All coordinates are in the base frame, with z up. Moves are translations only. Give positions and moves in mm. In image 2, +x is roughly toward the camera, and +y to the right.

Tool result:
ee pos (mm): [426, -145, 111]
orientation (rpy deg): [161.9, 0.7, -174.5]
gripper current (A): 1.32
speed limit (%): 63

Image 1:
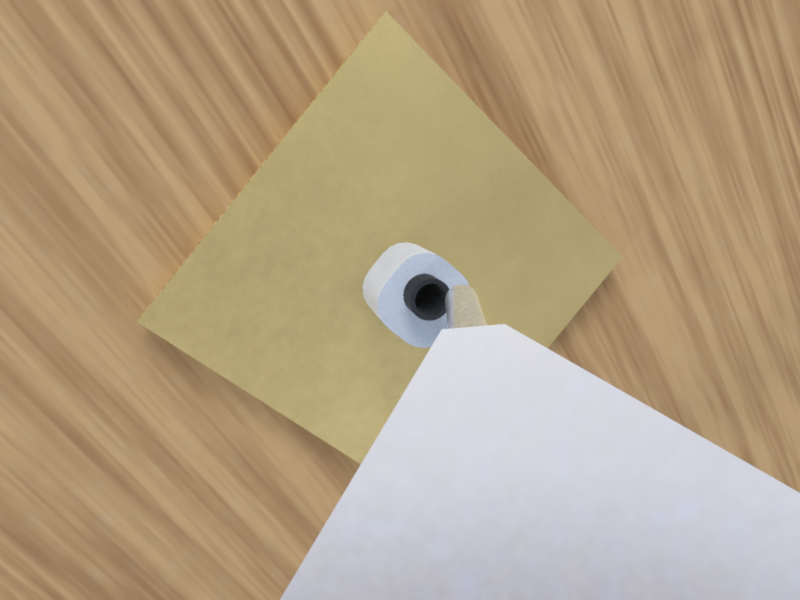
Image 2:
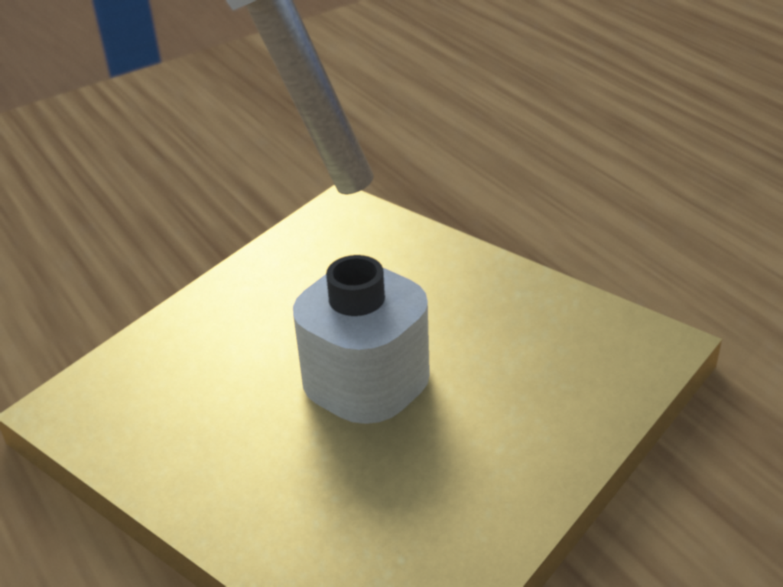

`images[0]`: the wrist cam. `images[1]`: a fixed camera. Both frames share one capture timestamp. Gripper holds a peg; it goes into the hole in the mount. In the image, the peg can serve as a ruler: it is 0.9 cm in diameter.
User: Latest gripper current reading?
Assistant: 1.32 A
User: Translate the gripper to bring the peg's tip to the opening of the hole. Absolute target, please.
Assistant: [431, -147, 89]
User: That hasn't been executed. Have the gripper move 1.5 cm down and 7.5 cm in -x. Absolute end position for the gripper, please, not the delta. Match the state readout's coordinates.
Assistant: [351, -145, 96]
